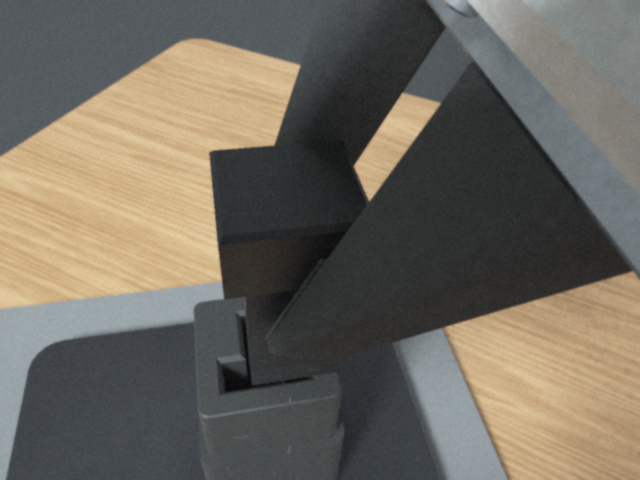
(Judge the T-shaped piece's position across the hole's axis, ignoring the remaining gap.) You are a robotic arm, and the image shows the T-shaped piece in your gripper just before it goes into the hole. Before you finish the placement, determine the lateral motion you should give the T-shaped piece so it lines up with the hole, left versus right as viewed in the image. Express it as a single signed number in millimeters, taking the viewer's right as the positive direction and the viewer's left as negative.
-6 mm
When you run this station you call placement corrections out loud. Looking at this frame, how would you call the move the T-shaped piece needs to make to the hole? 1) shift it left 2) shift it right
1
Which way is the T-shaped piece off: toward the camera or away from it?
Toward the camera, 4 mm.
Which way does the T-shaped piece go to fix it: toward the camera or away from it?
Away from the camera, 4 mm.
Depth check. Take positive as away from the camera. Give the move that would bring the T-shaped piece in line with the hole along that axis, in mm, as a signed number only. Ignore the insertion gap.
+4
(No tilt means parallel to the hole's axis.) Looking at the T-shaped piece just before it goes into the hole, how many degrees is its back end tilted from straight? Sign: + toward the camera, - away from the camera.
-2.8°
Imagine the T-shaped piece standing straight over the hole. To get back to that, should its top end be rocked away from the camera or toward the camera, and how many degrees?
Toward the camera, 2.8 degrees.
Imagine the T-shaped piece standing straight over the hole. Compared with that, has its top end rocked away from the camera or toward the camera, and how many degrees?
Away from the camera, 2.8 degrees.
